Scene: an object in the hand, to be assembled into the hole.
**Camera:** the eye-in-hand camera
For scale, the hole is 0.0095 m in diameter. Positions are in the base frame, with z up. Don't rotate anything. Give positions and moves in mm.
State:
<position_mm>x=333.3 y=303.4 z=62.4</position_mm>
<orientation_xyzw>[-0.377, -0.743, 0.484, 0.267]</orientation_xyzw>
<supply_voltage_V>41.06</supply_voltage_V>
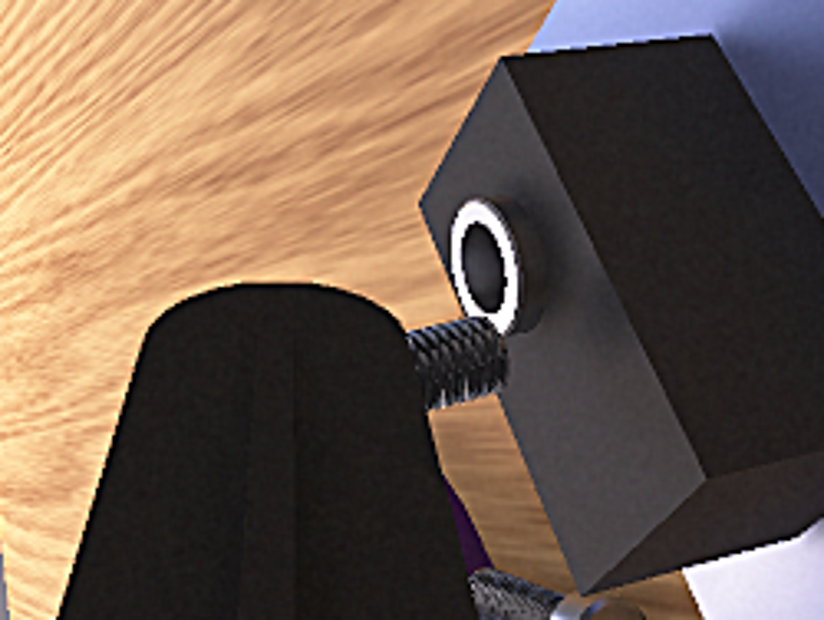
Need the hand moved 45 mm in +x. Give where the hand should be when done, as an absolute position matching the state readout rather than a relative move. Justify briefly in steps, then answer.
Now at x=333.3 y=303.4 z=62.4
Move by x=45.0 y=0.0 z=0.0
x: 333.3 + 45.0 = 378.3
y: 303.4 + 0.0 = 303.4
z: 62.4 + 0.0 = 62.4
Final answer: x=378.3 y=303.4 z=62.4
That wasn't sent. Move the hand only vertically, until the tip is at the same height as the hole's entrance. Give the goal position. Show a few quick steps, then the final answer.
Now at x=333.3 y=303.4 z=62.4
Move by x=0.0 y=0.0 z=-3.2
x: 333.3 + 0.0 = 333.3
y: 303.4 + 0.0 = 303.4
z: 62.4 - 3.2 = 59.2
Final answer: x=333.3 y=303.4 z=59.2
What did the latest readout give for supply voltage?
41.06 V
